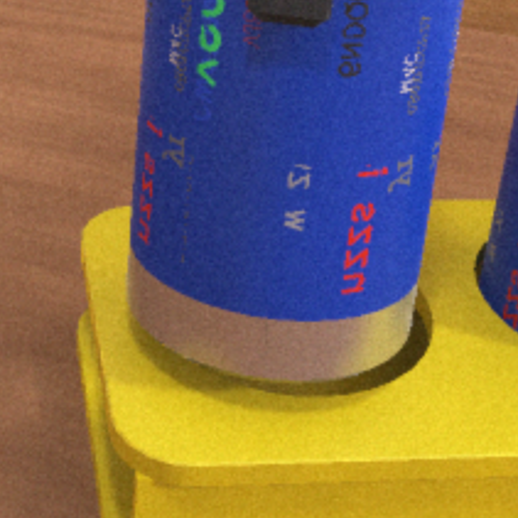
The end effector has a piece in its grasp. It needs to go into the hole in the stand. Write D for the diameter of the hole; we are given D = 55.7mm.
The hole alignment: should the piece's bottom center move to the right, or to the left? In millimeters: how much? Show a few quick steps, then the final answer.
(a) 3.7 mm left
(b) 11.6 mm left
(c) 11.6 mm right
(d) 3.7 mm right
Bottom at [265, 310], hole at [286, 301]
Gap along the axis ≈ 4.2 mm
Pushed straight in, it lands at [263, 328]
Its miss has a component of 19.7 px to the left
Scale that way ≈ 5.32 px/mm
Offset = 19.7 / 5.32 = 3.7 mm
Final answer: d
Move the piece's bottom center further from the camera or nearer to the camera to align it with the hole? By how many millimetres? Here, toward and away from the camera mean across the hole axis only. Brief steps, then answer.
Bottom at [265, 310], hole at [286, 301]
Gap along the axis ≈ 4.2 mm
Pushed straight in, it lands at [263, 328]
Its miss has a component of 30.1 px nearer to the camera
Scale that way ≈ 3.11 px/mm
Offset = 30.1 / 3.11 = 9.7 mm
Final answer: further, 9.7 mm
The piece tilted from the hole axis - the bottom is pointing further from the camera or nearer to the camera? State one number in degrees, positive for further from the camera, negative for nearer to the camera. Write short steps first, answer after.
Bottom at [265, 310]
50 mm back along its center line: [294, 58]
If it were straight, that would be at [294, 71]
The difference has a component of 13.9 px further from the camera
At about 2.51 px/mm, that's 13.9 / 2.51 = 5.5 mm
Its rear end leans asin(5.5 / 50) = 6° that way, so its bottom points nearer to the camera
Final answer: -6
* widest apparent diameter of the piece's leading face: 263 px
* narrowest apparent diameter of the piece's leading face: 129 px
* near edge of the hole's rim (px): [275, 393]
